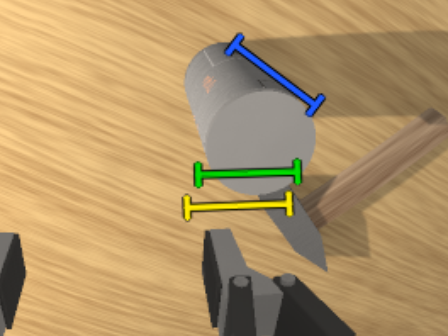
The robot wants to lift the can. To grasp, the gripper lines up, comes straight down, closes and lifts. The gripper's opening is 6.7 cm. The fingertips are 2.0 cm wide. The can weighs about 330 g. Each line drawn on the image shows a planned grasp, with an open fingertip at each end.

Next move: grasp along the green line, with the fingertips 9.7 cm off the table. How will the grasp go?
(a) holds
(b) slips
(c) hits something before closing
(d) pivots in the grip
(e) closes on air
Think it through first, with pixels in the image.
Open fingertips: (198, 174) and (297, 171)
Way in: clear.
The fingers overlap it by 2.5 cm from their tips.
They meet a corner or a slope.
That's too steep for friction to hold.
Answer: b
